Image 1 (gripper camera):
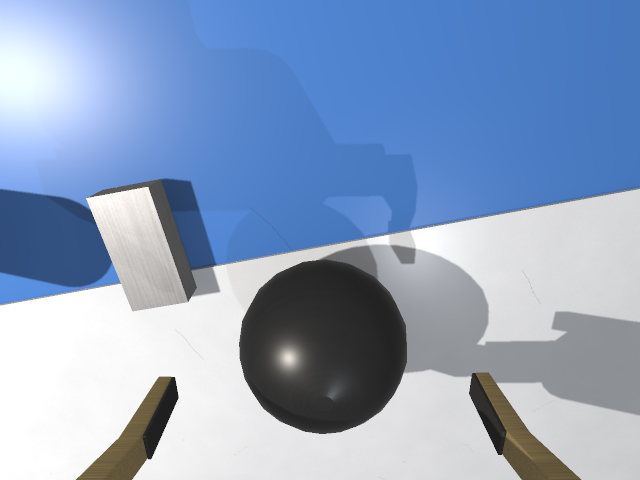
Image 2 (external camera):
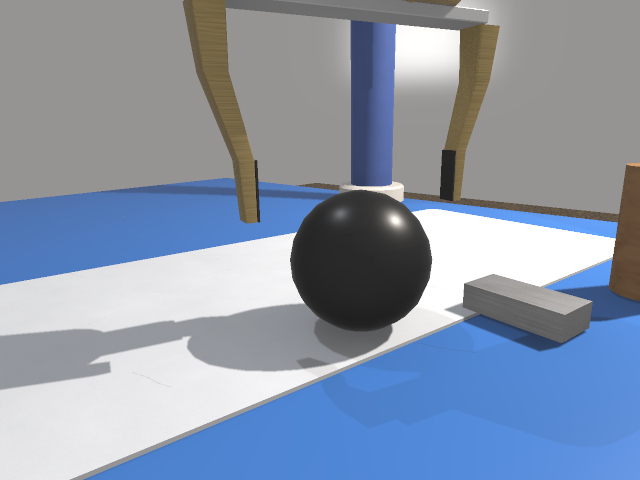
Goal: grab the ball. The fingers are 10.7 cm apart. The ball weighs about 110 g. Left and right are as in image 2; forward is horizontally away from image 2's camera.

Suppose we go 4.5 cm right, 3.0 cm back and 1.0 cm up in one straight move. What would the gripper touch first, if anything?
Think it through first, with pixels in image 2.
Path of the gripper's tip: [360, 209] to [472, 196]
Height above the table: 6.1 cm to 7.1 cm
Nothing is in the way.
Answer: Nothing
